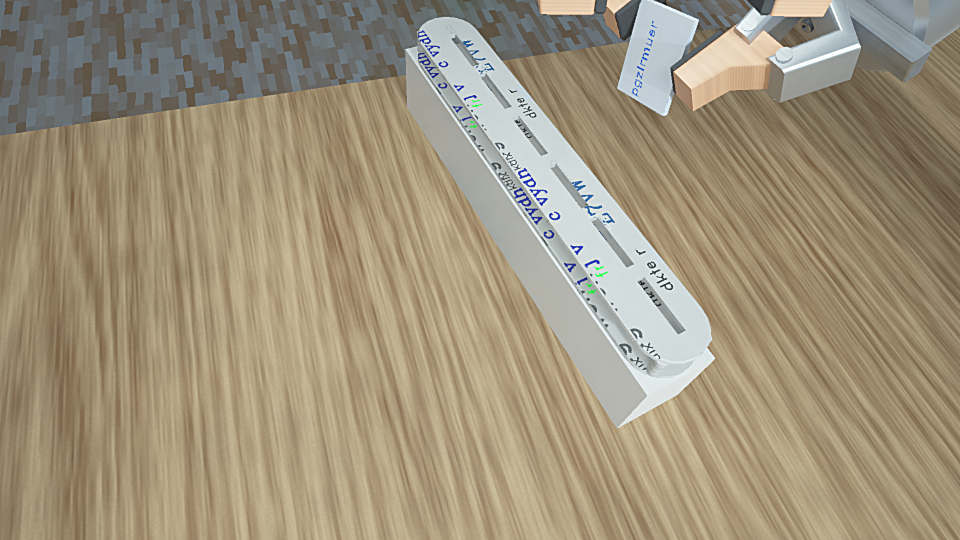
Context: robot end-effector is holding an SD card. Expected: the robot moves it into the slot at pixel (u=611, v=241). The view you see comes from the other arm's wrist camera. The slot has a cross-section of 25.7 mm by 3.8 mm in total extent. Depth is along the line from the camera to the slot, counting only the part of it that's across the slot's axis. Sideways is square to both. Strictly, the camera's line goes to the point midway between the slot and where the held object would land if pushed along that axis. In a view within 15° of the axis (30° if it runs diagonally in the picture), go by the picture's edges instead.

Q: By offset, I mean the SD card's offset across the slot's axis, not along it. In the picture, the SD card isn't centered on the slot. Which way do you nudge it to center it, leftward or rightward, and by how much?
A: Rightward, 11 mm
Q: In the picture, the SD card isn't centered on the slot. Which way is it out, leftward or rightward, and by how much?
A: Leftward, 11 mm
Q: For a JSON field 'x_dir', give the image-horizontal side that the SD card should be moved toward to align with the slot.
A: right
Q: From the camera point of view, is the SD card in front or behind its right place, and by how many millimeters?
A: Behind, 27 mm
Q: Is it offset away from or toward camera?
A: Away
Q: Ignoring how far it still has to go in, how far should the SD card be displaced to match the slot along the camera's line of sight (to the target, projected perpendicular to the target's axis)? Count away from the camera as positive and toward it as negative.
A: -27 mm
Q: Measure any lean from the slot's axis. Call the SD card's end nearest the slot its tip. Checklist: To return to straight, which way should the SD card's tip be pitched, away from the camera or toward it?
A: The tip should be pitched 17° away from the camera.
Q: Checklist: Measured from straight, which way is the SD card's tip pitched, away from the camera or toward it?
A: The tip is pitched 17° toward the camera.
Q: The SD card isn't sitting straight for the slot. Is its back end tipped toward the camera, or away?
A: Away
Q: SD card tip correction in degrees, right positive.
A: -6
